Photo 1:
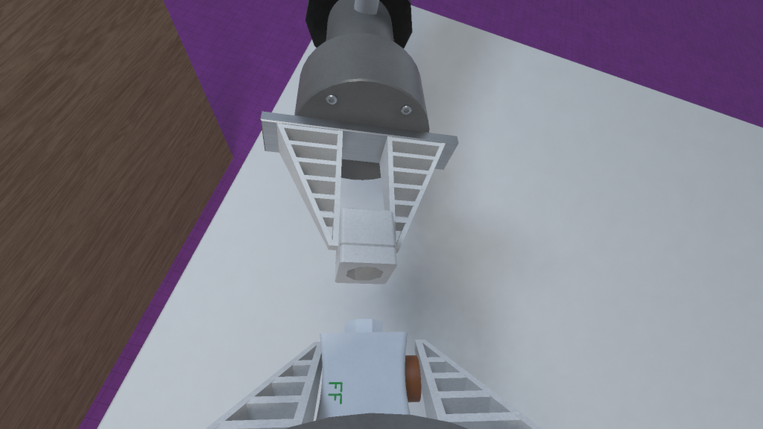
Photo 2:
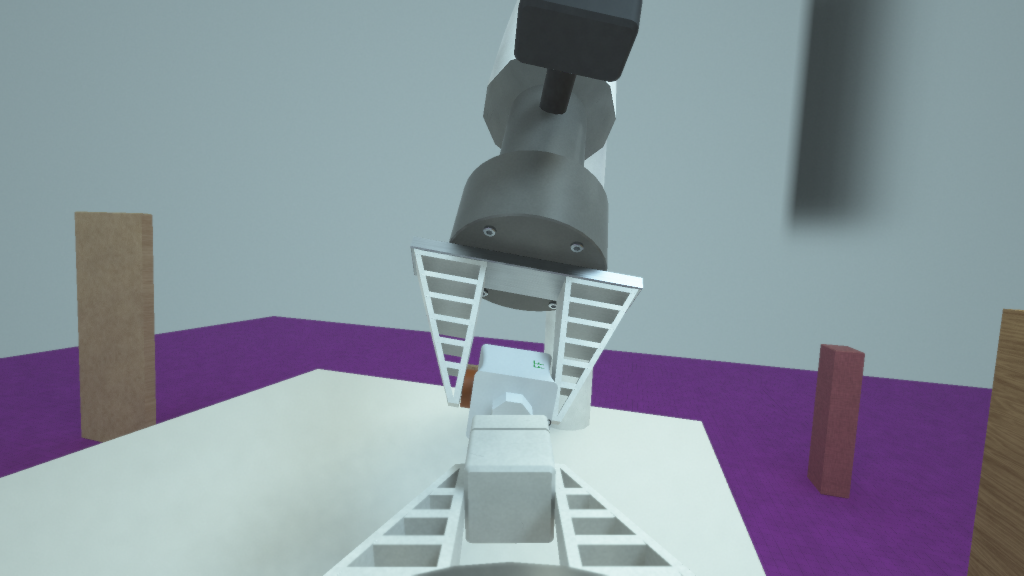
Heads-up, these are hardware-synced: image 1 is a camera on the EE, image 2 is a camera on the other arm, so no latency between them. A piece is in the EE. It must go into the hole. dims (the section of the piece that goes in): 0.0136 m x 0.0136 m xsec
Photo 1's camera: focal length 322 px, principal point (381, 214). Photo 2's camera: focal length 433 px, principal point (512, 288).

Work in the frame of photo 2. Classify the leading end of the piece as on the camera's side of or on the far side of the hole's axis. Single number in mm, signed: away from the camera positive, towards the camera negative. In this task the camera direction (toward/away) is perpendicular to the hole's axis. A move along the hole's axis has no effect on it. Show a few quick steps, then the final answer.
Photo 2: tip at (510, 419), hole at (509, 448)
Photo 1: tip at (363, 323), hole at (364, 274)
Let g be the gap along the axis, d the offset away from photo 2's camera, and s the offset to the right in photo 2
s ≈ 0.4 mm
In photo 2 it looks 8.9 mm out along the axis: 0.55 g - 0.84 d = 8.9
In photo 1 it looks 17.6 mm out along the axis: 0.93 g + 0.36 d - 0.06 s = 17.6
Solving: g = 18.4 mm, d = 1.4 mm
=> 1.4
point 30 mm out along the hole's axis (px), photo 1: (366, 357)
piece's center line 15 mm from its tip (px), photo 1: (363, 368)
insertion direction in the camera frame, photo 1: [-0.05, -0.85, 0.53]
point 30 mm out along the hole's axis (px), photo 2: (509, 399)
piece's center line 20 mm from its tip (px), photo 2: (511, 392)
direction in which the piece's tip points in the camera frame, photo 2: [-0.01, 0.21, -0.98]
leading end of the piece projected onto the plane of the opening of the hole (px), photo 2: (511, 453)
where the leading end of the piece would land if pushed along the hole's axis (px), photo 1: (363, 275)
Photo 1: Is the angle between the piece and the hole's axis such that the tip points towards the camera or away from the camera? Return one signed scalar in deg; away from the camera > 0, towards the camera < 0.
-1
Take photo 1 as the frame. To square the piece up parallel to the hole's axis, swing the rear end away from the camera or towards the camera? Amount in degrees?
1° towards
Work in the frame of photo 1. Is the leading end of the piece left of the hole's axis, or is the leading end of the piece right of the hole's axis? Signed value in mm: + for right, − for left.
-0.6
